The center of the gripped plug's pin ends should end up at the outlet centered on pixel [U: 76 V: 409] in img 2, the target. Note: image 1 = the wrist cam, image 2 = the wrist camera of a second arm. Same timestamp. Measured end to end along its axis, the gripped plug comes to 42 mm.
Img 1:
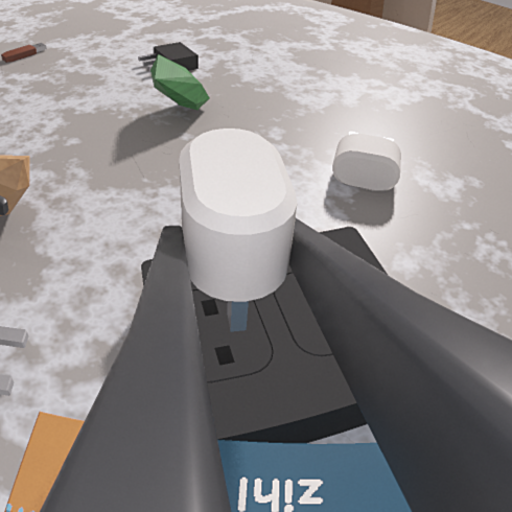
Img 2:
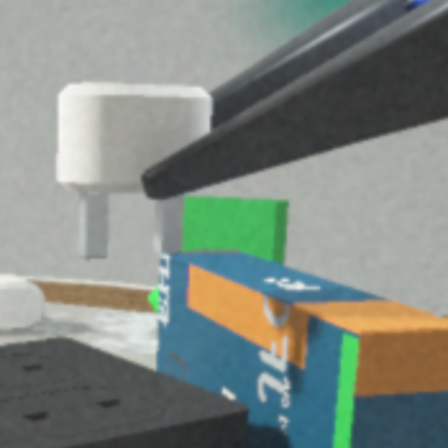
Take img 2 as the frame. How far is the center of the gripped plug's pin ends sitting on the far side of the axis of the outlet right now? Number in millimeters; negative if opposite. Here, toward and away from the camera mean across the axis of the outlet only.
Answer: 9

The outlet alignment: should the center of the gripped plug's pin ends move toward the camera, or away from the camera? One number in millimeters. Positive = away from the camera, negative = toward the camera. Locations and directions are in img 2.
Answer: -9

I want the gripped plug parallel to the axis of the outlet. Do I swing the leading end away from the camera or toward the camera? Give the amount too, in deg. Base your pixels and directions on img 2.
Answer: 0°

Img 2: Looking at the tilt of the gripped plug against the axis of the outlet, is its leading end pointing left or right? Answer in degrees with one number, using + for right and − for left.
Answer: 0

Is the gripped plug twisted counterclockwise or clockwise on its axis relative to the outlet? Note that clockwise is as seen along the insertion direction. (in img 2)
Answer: Clockwise

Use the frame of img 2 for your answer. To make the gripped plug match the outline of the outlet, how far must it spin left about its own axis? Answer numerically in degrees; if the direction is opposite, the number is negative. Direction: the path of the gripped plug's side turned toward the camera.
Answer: -7
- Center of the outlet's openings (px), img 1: (216, 330)
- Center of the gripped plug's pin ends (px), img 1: (230, 291)
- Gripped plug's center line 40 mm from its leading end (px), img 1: (234, 174)
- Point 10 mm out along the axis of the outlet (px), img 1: (217, 313)
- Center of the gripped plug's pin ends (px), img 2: (131, 255)
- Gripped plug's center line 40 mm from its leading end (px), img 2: (135, 95)
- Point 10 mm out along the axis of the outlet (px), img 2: (77, 372)
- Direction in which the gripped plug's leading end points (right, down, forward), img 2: [-0.01, 0.97, 0.23]
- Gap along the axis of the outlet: 39 mm
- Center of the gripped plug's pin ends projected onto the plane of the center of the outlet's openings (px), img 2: (127, 400)
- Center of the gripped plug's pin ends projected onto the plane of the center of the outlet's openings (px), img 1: (227, 366)
